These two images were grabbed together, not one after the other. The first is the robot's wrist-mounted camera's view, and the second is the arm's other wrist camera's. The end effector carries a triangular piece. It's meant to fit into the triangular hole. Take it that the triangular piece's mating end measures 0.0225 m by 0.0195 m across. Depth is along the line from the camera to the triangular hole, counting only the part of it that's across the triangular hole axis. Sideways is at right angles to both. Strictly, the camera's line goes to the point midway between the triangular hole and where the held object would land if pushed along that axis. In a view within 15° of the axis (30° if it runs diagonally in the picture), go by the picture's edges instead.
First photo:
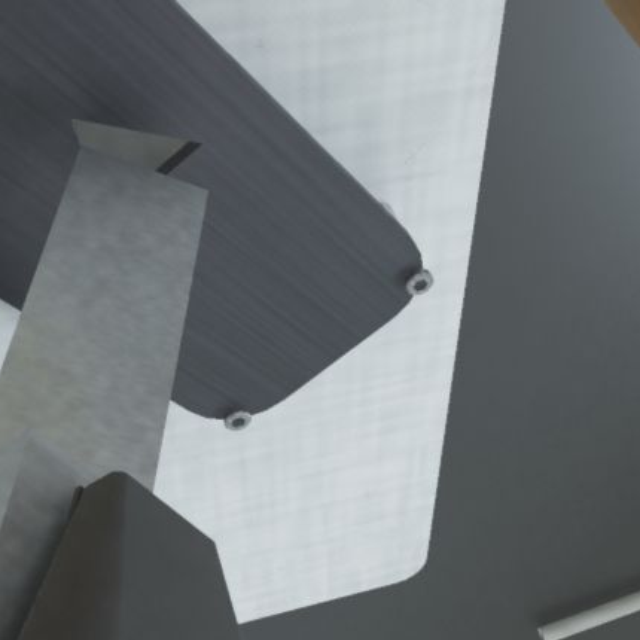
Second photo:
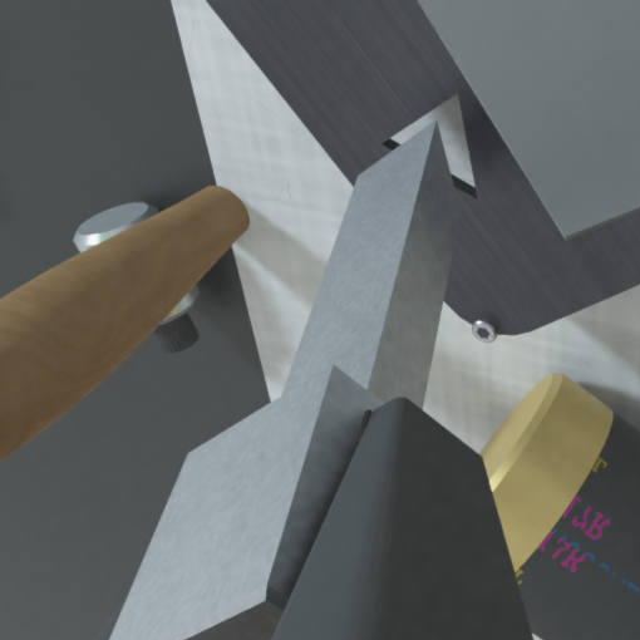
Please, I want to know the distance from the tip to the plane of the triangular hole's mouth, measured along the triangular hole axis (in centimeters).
0.98 cm

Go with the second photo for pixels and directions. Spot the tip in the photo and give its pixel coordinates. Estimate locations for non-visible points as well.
[419, 167]

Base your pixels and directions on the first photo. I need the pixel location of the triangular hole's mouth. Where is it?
[127, 164]

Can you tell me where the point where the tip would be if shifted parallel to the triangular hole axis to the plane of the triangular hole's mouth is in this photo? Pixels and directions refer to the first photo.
[126, 162]

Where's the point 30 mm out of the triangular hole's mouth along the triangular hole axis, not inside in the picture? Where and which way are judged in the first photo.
[159, 270]

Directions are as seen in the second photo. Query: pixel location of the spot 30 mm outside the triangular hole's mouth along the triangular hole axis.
[370, 211]

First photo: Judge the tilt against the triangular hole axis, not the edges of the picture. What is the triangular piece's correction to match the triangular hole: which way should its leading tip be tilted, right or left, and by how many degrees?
Left, 17.1 degrees

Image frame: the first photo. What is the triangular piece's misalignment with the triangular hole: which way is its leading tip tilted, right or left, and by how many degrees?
Right, 17.1 degrees

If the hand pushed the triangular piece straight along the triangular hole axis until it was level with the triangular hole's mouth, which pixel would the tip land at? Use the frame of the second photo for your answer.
[439, 148]

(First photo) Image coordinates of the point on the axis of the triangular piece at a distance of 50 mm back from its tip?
[84, 385]

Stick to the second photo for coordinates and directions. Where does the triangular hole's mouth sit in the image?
[438, 147]

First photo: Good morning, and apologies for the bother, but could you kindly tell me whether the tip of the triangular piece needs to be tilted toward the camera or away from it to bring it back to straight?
Toward

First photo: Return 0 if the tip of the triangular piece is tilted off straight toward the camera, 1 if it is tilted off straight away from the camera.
1

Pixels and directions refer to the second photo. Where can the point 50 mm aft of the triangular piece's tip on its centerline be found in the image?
[376, 328]

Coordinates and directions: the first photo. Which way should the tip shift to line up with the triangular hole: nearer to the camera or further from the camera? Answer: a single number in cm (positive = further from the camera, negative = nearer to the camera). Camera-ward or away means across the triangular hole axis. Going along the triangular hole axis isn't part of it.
0.03

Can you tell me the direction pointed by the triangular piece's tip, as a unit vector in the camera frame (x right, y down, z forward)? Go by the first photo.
[0.00, -0.68, 0.73]

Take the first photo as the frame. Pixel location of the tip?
[136, 195]

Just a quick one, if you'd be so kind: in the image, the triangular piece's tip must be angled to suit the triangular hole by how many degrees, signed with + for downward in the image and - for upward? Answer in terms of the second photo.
+16.7°

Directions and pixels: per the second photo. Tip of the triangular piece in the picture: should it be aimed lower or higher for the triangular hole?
lower
